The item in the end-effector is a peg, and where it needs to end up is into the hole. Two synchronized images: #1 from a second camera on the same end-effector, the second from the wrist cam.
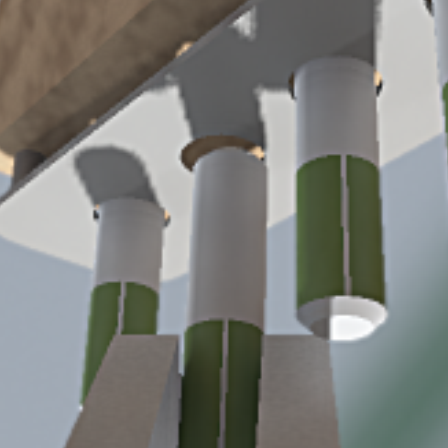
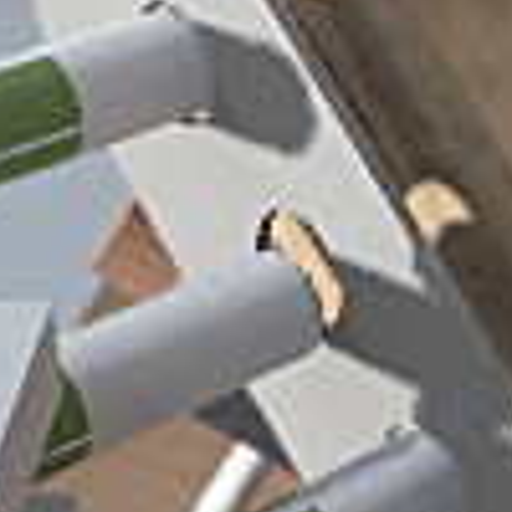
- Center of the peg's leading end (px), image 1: [231, 161]
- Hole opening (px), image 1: [222, 158]
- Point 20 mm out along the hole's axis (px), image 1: [217, 294]
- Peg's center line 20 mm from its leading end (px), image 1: [226, 299]
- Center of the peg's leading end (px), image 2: [297, 298]
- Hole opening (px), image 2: [297, 271]
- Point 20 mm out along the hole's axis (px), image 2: [105, 354]
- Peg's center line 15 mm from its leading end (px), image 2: [156, 361]
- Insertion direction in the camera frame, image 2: [0.72, -0.35, 0.60]
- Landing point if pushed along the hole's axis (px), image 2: [311, 292]
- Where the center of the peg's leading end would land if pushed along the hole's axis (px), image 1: [231, 151]

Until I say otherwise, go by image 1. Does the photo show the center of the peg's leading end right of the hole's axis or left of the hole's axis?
Right

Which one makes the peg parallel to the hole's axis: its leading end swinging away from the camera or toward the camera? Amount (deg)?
1° toward

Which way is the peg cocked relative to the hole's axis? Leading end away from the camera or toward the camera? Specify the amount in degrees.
1° away

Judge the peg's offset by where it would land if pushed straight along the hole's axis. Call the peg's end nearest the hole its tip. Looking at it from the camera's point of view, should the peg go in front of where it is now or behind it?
behind
